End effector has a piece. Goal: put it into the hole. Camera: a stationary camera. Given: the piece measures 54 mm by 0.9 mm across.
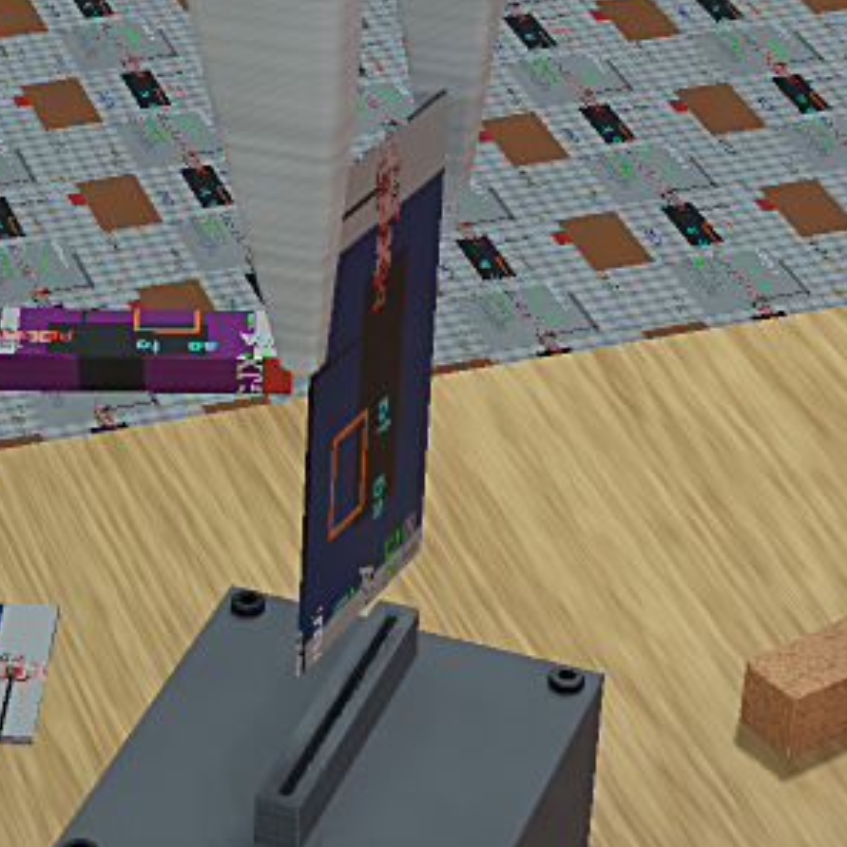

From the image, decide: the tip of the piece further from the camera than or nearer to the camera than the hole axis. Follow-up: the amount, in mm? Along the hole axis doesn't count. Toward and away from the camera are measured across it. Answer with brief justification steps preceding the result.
Leading end at (360, 611), hole at (340, 699)
Gap along the axis ≈ 15.5 mm
Pushed straight in, it lands at (357, 682)
Its miss has a component of 18.1 px further from the camera
Scale that way ≈ 3.47 px/mm
Offset = 18.1 / 3.47 = 5.2 mm
Answer: further, 5.2 mm

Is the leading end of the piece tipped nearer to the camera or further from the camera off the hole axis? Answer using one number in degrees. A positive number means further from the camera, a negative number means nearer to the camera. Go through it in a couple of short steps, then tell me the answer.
If it were straight, the piece would be seen about 54° from end-on
It's seen about 63° from end-on
Its tail end leans 63 - 54 = 9° further from the camera, so its leading end points nearer to the camera
Answer: -9

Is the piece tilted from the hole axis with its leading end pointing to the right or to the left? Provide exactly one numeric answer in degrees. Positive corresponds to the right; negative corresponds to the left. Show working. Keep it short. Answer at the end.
Leading end at (360, 611)
50 mm back along its center line: (374, 343)
If it were straight, that would be at (369, 365)
The difference has a component of 4.2 px to the right
At about 6.07 px/mm, that's 4.2 / 6.07 = 0.7 mm
Its tail end leans asin(0.7 / 50) = 1° that way, so its leading end points to the left
Answer: -1

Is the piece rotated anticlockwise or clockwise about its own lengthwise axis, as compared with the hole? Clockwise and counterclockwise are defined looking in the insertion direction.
clockwise

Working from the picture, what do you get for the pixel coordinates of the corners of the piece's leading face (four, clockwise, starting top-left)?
(413, 553), (417, 554), (304, 673), (299, 672)

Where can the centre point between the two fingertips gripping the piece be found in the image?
(378, 276)

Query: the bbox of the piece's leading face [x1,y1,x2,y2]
[299, 553, 417, 673]

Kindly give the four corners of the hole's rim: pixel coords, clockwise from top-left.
(387, 612), (398, 615), (289, 793), (277, 789)

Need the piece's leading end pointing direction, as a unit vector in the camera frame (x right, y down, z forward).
[-0.01, 0.88, 0.48]

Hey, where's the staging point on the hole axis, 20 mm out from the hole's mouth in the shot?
(343, 607)

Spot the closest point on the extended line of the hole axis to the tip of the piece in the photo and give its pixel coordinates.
(342, 628)
